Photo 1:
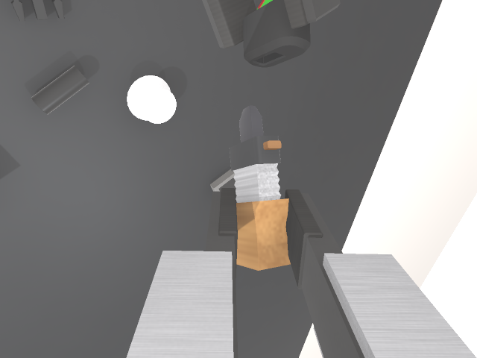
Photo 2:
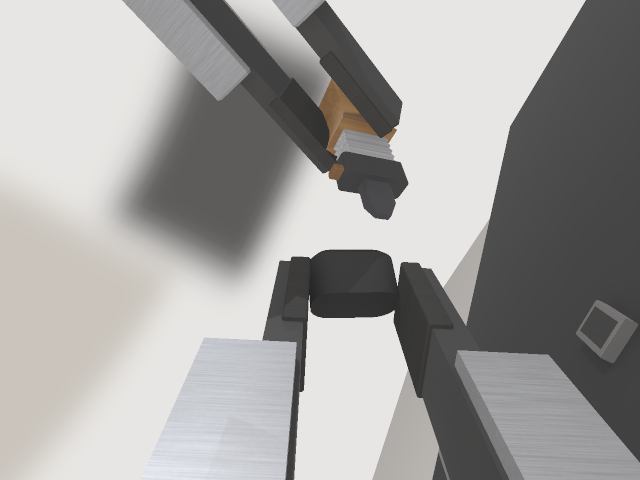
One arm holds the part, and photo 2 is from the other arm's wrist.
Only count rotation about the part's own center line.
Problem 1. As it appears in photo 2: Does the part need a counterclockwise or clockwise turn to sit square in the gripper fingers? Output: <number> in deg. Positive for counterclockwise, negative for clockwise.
-24.6
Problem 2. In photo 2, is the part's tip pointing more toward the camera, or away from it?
toward
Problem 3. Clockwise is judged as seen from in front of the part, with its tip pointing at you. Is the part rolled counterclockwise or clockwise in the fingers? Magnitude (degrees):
counterclockwise, 24.6 deg
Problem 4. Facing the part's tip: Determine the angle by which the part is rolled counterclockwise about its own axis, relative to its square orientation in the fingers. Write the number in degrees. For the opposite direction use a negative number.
24.6
